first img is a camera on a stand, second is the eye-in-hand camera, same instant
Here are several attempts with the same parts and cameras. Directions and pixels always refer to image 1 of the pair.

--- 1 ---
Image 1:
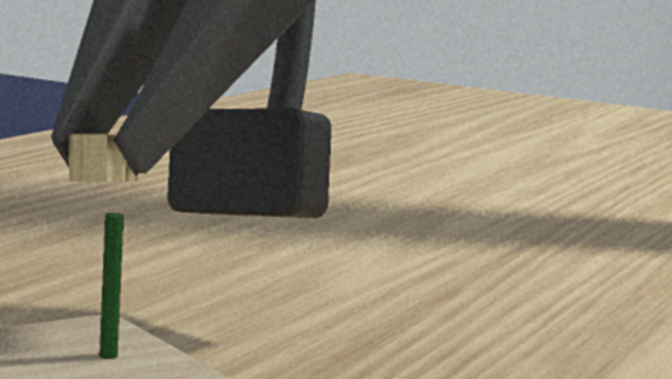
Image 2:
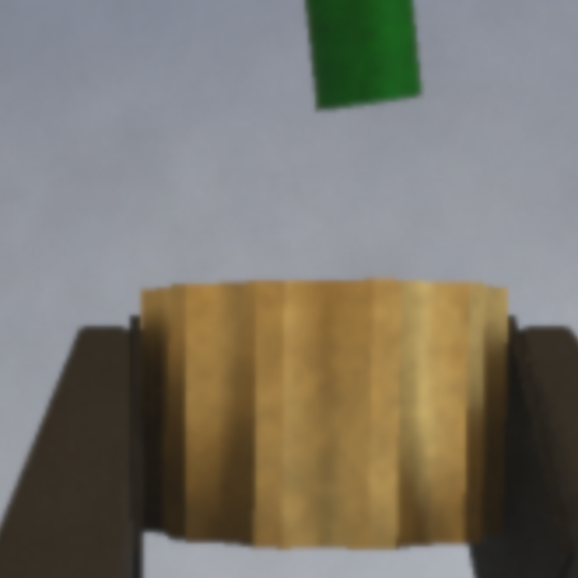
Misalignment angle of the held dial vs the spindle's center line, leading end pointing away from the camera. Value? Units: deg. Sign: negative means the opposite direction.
-10
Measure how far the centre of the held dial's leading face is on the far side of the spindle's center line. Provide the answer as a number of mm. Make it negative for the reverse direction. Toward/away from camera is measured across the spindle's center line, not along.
1.3
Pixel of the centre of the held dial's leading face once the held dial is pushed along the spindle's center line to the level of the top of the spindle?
(102, 213)

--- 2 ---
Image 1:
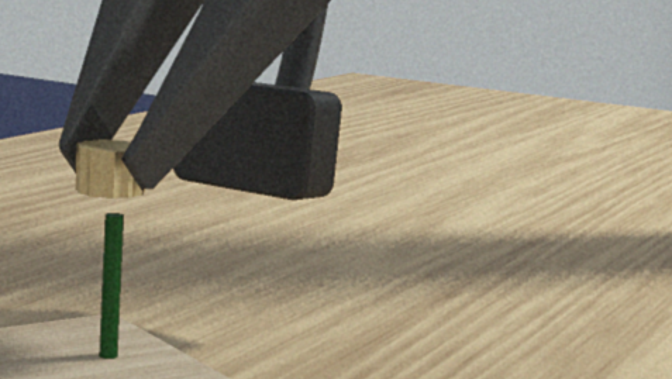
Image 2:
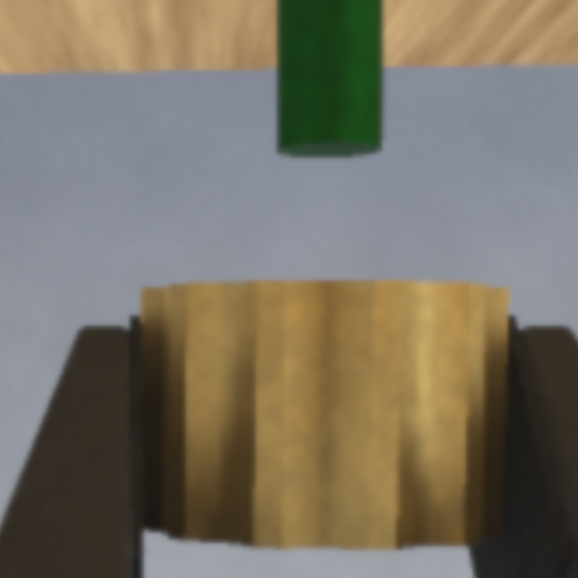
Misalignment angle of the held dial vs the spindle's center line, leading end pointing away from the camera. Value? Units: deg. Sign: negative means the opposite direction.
0
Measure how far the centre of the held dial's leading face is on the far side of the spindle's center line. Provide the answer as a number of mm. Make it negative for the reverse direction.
-2.1
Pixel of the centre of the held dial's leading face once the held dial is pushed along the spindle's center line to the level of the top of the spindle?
(109, 216)
